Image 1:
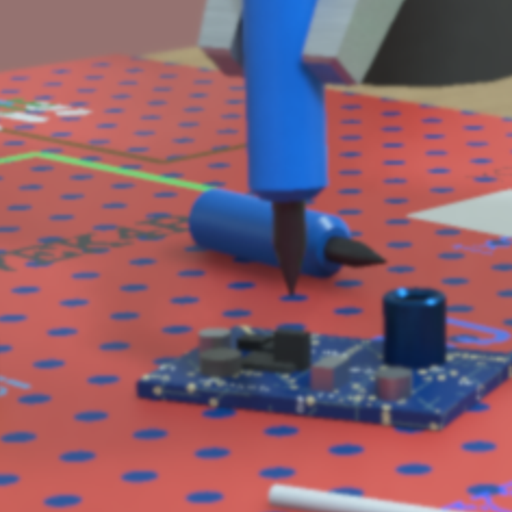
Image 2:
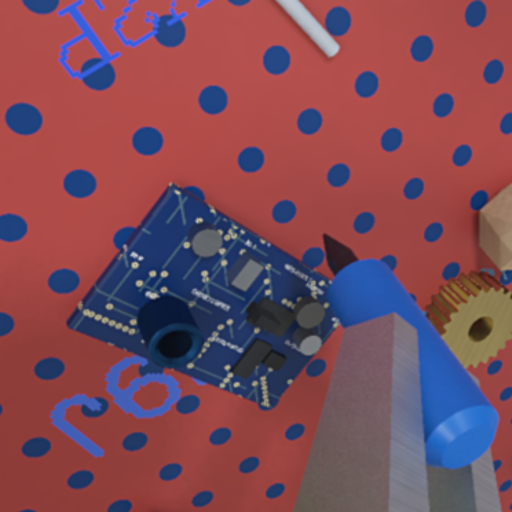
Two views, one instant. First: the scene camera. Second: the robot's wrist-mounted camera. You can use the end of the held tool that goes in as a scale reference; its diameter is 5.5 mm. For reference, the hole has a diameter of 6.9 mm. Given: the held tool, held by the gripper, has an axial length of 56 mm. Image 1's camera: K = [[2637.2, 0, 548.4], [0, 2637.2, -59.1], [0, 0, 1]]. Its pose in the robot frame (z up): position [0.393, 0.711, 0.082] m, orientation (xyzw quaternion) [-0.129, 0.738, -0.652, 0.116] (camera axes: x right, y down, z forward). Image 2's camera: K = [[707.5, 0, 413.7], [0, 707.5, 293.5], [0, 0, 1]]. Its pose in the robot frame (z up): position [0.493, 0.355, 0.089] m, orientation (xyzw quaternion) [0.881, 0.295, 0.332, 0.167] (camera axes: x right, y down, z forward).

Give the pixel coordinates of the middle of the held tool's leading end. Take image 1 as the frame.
[291, 295]
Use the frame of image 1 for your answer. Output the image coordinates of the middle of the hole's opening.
[414, 294]
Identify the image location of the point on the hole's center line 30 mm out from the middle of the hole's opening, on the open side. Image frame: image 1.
[412, 123]
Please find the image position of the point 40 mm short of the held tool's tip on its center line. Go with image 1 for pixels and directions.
[283, 44]
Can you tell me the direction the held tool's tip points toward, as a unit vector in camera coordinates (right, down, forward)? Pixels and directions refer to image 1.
[0.03, 1.00, -0.01]
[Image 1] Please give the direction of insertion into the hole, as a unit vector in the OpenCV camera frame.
[0.00, 0.99, 0.12]
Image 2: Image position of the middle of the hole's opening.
[176, 347]
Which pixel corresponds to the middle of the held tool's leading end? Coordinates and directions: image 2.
[324, 235]
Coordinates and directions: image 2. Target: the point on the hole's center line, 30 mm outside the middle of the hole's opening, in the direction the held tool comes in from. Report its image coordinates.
[218, 441]
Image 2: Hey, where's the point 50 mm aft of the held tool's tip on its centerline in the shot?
[448, 418]
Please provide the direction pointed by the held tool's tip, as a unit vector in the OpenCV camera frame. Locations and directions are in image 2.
[-0.45, -0.60, 0.66]
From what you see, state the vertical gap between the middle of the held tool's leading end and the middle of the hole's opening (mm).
8.6 mm
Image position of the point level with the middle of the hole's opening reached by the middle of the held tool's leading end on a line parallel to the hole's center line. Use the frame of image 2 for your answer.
[307, 216]
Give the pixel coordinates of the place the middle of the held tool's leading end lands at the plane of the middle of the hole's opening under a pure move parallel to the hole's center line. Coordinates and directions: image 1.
[292, 347]
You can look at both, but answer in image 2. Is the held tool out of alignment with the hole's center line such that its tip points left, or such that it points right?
right
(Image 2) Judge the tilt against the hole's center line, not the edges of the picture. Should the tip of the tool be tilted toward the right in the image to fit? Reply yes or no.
no
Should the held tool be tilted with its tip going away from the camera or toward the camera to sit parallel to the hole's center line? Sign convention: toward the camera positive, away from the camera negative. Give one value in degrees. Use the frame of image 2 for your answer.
-7
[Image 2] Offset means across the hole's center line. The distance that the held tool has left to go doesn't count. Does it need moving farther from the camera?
Yes.
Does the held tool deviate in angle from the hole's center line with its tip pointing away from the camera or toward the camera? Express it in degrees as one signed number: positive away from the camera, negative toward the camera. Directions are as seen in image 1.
-8
